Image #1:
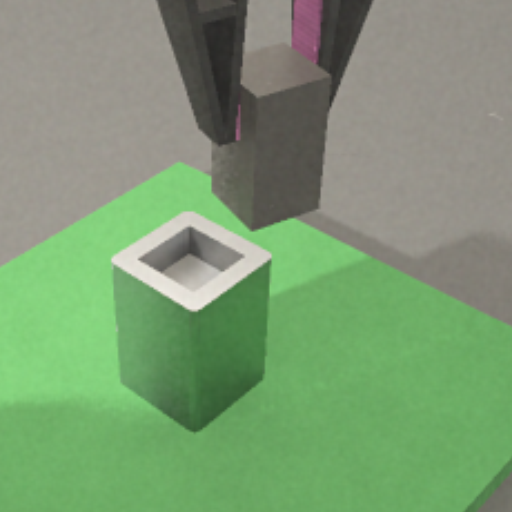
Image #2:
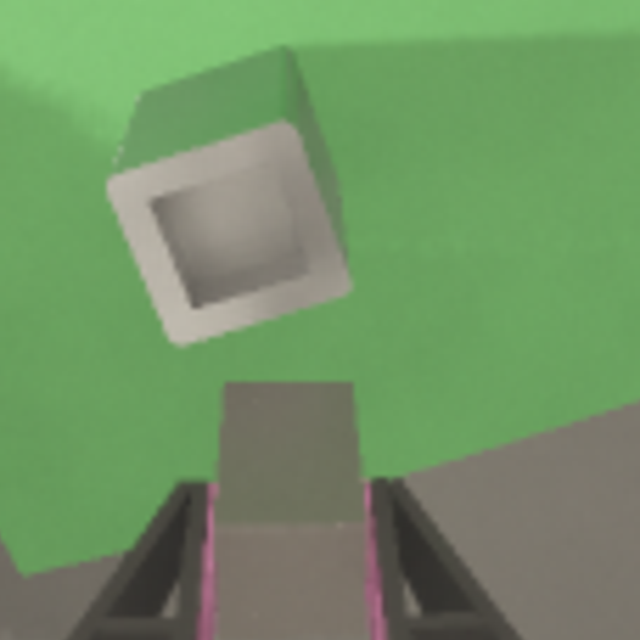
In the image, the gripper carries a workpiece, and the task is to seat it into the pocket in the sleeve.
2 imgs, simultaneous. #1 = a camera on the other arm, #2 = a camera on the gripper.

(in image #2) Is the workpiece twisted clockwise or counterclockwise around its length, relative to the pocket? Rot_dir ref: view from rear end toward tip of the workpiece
clockwise
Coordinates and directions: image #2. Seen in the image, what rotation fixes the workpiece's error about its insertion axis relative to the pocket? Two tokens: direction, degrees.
anticlockwise 18
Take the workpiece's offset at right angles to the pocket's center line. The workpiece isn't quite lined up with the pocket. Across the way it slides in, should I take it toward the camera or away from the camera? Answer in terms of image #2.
toward
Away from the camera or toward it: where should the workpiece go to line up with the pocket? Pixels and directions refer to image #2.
Toward it
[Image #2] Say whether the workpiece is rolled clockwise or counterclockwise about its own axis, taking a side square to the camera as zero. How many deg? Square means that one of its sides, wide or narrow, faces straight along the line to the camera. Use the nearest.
0°
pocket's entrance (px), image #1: (191, 257)
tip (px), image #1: (264, 200)
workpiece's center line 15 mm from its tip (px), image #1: (268, 128)
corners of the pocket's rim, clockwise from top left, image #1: (136, 259), (189, 225), (245, 256), (193, 292)
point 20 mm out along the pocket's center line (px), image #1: (190, 174)
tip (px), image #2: (289, 436)
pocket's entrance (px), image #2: (230, 237)
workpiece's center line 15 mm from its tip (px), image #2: (290, 514)
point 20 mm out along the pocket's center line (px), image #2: (223, 312)
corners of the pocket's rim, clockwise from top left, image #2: (147, 200), (270, 160), (311, 273), (192, 310)
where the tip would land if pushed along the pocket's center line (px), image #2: (287, 347)
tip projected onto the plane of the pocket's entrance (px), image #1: (259, 289)
